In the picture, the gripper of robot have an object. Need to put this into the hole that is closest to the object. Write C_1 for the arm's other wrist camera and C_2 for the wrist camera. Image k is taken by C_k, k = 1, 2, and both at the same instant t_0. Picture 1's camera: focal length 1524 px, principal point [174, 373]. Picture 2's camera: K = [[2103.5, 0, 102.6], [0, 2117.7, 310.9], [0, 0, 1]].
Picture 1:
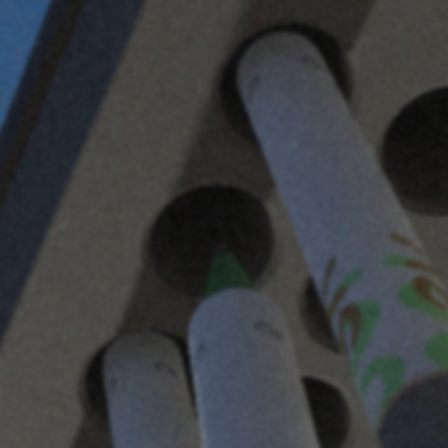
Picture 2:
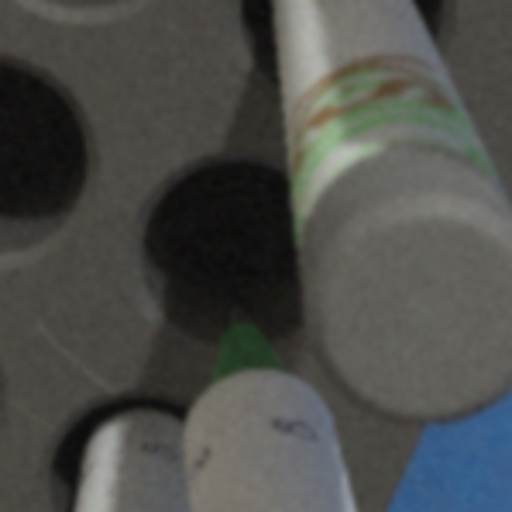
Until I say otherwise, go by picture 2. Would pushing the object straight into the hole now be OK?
No. Swing the object's back end 4 deg left and 5 deg toward the camera, pivoting on its leading end. Move the object 3.7 mm toward the camera. Then slide it straight in.
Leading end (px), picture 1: [220, 247]
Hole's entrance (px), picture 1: [213, 246]
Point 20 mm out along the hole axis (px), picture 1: [231, 309]
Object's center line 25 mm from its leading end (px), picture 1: [234, 317]
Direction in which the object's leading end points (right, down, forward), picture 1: [-0.05, -0.47, 0.88]
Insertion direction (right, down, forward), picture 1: [-0.12, -0.54, 0.83]
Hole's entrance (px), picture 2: [237, 259]
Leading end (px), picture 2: [237, 313]
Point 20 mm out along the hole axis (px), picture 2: [237, 317]
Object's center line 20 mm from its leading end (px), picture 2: [251, 394]
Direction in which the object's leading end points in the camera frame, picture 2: [-0.01, -0.38, 0.93]
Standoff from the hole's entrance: 7.2 mm
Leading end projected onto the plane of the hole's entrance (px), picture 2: [237, 293]
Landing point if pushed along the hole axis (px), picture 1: [214, 226]
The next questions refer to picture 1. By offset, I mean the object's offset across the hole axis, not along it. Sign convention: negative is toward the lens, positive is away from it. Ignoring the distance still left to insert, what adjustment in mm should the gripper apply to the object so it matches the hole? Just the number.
3.5
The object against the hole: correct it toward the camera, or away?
away
